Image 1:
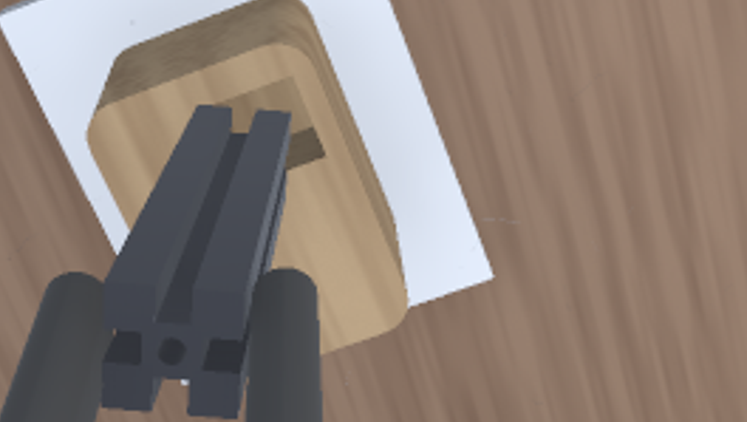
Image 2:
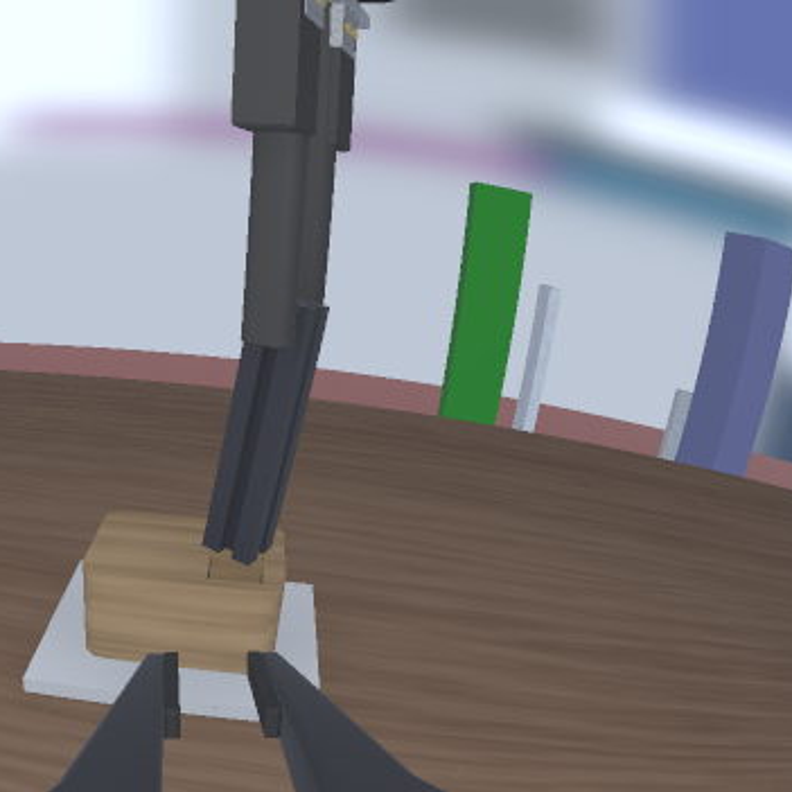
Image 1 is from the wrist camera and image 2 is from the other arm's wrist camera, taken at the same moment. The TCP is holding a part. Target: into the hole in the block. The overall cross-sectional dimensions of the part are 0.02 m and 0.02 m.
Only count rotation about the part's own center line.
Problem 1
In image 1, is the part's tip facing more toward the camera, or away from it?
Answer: Away
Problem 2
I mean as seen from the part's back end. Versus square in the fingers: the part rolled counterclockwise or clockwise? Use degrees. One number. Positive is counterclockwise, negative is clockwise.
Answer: -4.8
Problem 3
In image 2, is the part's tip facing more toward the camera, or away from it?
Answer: Away
